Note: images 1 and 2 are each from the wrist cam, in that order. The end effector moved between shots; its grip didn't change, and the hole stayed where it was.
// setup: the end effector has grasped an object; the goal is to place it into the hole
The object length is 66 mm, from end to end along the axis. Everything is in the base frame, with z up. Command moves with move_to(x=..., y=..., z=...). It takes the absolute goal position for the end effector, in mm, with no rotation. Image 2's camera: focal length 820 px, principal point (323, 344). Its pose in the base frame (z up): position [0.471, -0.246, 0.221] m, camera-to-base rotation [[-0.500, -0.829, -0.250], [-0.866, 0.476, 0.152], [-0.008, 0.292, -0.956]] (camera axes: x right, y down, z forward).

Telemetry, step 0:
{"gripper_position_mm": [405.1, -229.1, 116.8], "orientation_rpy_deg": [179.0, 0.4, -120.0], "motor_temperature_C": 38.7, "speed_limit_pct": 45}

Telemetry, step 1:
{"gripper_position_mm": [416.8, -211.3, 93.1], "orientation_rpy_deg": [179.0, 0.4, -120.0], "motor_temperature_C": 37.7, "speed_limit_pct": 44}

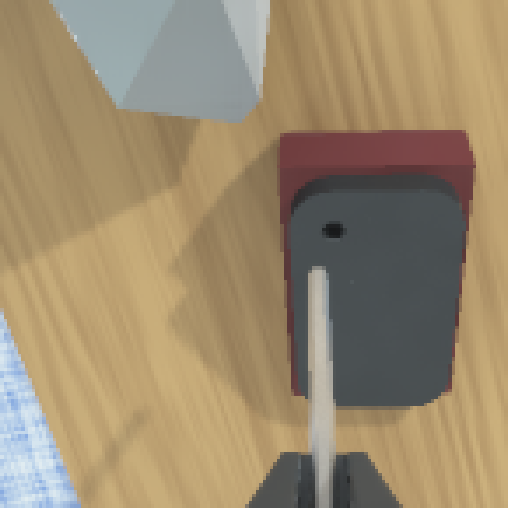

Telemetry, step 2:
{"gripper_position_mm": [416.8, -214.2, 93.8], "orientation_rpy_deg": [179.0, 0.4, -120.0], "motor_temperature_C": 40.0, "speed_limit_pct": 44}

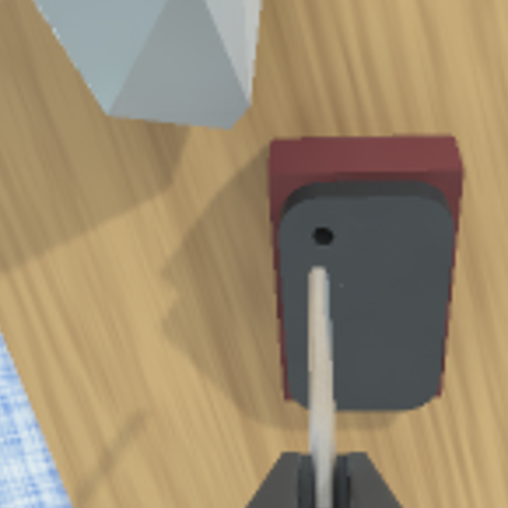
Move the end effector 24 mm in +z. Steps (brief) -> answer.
Now at [416.8, -214.2, 93.8]
Move by [0.0, 0.0, 24.0]
x: 416.8 + 0.0 = 416.8
y: -214.2 + 0.0 = -214.2
z: 93.8 + 24.0 = 117.8
Final answer: move_to(x=416.8, y=-214.2, z=117.8)
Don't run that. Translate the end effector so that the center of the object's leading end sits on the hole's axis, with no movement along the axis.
move_to(x=416.0, y=-215.0, z=93.7)
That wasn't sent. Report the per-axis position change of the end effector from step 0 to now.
[11.7, 14.9, -23.0]
